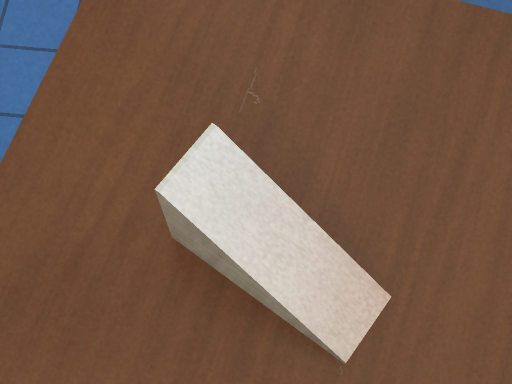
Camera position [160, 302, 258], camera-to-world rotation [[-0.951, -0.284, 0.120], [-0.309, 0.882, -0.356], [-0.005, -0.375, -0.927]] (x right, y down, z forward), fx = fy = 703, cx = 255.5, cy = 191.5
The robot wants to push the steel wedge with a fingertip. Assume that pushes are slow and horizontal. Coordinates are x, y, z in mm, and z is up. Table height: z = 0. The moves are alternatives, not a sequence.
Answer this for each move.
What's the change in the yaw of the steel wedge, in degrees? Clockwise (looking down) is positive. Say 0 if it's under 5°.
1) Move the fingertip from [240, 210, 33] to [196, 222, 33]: 0
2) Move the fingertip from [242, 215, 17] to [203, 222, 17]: 0
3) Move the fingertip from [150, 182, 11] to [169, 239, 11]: 36
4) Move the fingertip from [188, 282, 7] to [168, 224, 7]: -42
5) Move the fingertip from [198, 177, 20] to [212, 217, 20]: -29
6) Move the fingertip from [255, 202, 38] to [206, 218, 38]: 0
